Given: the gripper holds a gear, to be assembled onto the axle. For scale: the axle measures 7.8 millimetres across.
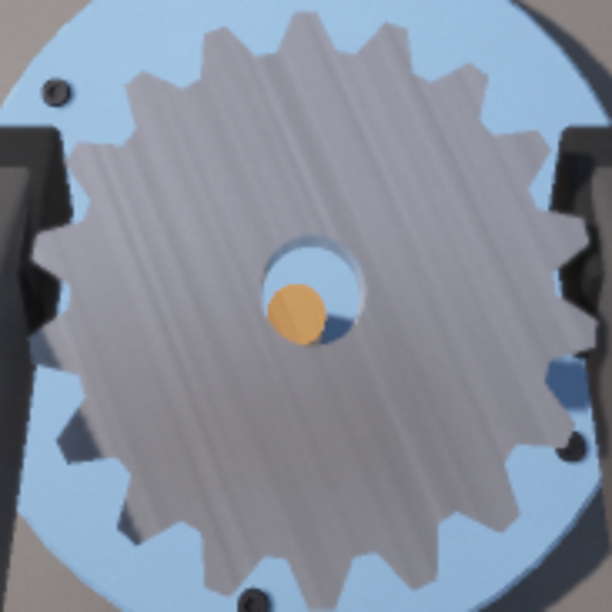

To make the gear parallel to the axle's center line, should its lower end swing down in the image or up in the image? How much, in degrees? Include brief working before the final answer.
Lower end at (310, 297)
10 mm back along its center line: (312, 290)
If it were straight, that would be at (310, 290)
The difference has a component of 0.0 px up in the image
At about 13.38 px/mm, that's 0.0 / 13.38 = 0.0 mm
Its top leans asin(0.0 / 10) = 0° that way
=> 0 degrees

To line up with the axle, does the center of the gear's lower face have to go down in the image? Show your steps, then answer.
Lower end at (310, 297), axle at (296, 314)
Gap along the axis ≈ 73.4 mm
Pushed straight on, it lands at (310, 331)
Its miss has a component of 17.0 px down in the image
Scale that way ≈ 8.06 px/mm
Offset = 17.0 / 8.06 = 2.1 mm
=> No

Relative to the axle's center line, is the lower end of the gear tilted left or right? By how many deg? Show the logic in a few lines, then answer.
Lower end at (310, 297)
10 mm back along its center line: (312, 290)
If it were straight, that would be at (310, 290)
The difference has a component of 2.2 px right
At about 12.75 px/mm, that's 2.2 / 12.75 = 0.2 mm
Its top leans asin(0.2 / 10) = 1° that way, so its lower end points left
=> Left, 1 degree

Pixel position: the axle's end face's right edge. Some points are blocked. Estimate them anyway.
(326, 314)

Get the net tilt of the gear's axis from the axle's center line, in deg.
1 degree
